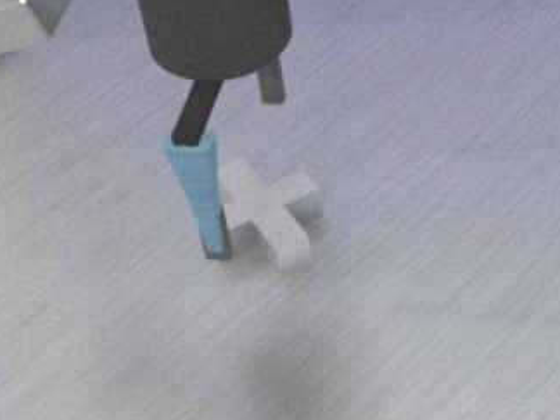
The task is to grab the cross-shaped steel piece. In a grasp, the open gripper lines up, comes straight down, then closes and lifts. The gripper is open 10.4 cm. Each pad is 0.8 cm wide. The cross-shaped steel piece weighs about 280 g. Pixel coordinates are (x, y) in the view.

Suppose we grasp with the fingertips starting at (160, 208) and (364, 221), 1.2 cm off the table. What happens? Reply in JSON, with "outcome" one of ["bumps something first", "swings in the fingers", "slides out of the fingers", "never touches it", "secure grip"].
{"outcome": "secure grip"}
